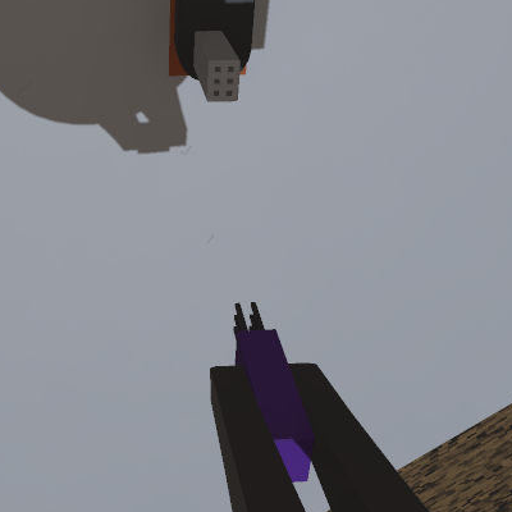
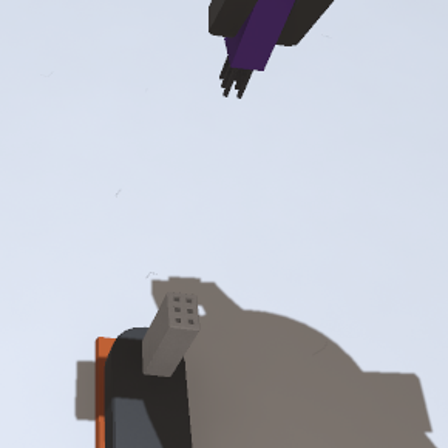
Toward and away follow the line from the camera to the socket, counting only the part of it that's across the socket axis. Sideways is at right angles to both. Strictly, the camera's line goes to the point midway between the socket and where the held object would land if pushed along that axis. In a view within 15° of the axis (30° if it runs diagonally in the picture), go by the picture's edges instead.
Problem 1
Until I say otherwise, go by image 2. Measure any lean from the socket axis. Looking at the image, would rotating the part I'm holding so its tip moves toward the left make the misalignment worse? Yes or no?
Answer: No
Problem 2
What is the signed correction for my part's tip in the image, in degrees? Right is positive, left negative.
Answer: -2.0°
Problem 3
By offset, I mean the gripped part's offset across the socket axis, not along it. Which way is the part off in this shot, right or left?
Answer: It's off to the left.
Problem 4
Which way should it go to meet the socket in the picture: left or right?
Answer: Right
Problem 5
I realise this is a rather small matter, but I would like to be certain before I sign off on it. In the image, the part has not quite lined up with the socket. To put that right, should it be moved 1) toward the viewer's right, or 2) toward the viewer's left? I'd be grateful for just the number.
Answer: 1
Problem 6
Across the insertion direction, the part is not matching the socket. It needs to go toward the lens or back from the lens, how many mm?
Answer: Toward the lens, 36.7 mm.
